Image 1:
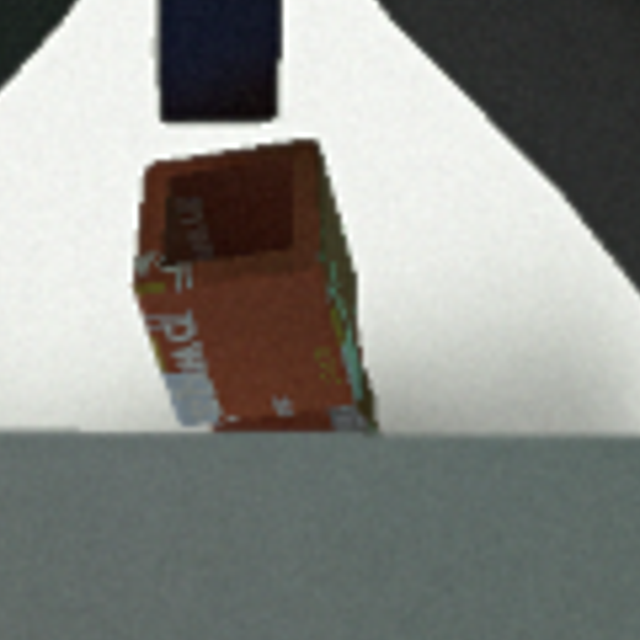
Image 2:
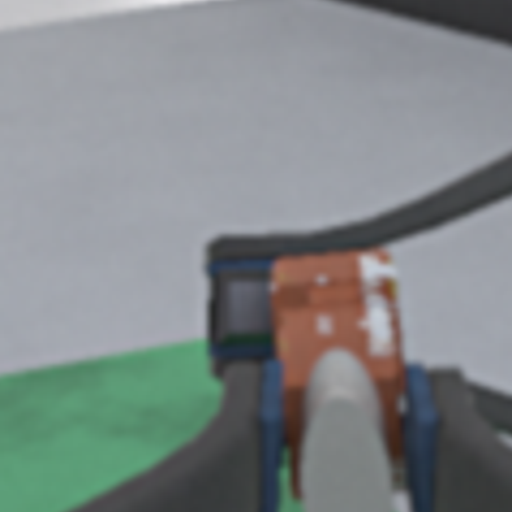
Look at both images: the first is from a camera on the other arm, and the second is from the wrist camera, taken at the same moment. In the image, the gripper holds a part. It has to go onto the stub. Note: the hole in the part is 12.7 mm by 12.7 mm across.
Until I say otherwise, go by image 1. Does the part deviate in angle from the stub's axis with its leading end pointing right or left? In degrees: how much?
left, 14°
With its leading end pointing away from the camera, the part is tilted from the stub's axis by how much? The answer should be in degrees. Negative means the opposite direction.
-5
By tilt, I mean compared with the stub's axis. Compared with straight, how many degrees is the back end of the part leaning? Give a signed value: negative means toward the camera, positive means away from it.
+5°
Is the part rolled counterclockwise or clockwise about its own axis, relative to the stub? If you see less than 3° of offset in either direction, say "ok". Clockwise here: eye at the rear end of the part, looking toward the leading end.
counterclockwise
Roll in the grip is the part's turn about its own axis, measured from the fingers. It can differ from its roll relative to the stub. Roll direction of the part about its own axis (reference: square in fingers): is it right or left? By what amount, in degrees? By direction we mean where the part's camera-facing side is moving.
left, 6°
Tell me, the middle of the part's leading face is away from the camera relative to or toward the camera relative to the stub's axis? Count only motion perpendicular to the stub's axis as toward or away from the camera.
toward
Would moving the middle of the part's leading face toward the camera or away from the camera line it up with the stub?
away
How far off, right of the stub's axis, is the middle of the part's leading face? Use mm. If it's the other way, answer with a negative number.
1.7
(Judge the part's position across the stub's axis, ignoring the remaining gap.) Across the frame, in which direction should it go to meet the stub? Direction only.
left
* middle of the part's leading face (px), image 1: [228, 210]
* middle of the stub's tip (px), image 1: [214, 102]
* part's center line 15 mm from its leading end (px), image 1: [262, 323]
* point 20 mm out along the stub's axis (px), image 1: [210, 263]
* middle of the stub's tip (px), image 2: [254, 307]
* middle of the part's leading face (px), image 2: [337, 311]
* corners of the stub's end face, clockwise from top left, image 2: [229, 281], [280, 281], [279, 333], [229, 332]
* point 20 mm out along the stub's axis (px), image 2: [259, 305]
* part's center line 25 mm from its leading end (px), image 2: [339, 355]
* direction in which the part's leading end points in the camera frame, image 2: [0.04, -0.25, 0.97]
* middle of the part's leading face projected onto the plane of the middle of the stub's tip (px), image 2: [335, 311]
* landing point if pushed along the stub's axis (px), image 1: [229, 179]
